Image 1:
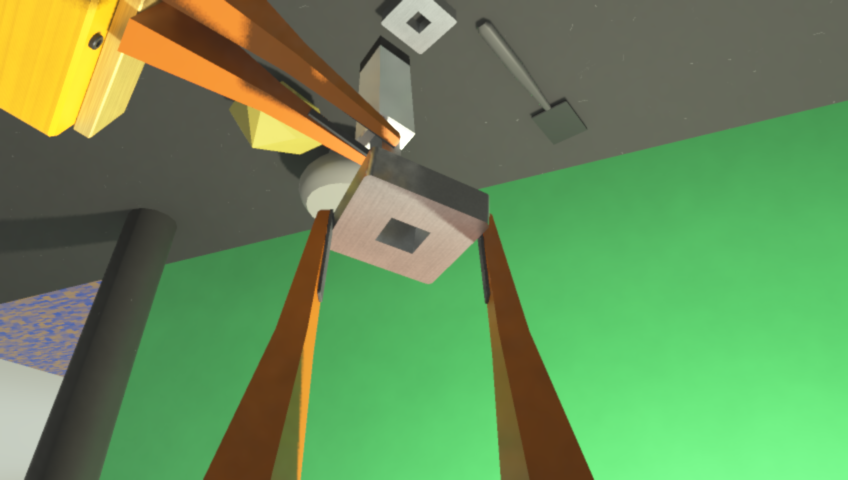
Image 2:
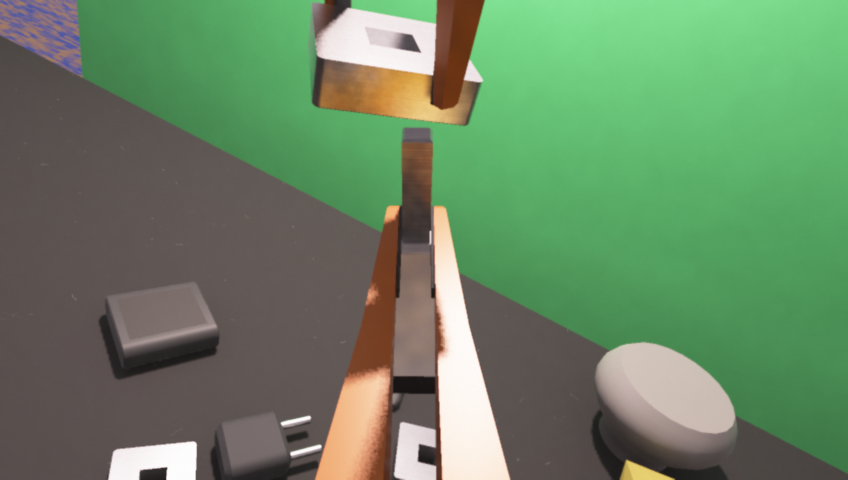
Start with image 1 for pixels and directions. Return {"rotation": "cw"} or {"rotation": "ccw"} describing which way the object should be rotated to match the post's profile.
{"rotation": "cw"}

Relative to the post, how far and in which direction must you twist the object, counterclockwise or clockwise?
Twist it 11° clockwise.

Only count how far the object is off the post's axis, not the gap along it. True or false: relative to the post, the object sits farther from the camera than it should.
False

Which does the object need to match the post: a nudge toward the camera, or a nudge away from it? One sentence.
It needs a nudge away from the camera.

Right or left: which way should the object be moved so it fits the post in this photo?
left

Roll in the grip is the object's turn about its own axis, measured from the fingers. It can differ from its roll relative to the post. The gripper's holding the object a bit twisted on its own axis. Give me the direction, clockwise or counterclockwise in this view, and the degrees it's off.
Clockwise, 24°

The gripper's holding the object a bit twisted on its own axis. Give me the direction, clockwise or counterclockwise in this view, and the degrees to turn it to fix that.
Counterclockwise, 24°

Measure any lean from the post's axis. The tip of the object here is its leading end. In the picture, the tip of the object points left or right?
right

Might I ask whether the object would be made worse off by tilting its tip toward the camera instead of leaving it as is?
Yes

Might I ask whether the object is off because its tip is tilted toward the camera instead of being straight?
Yes
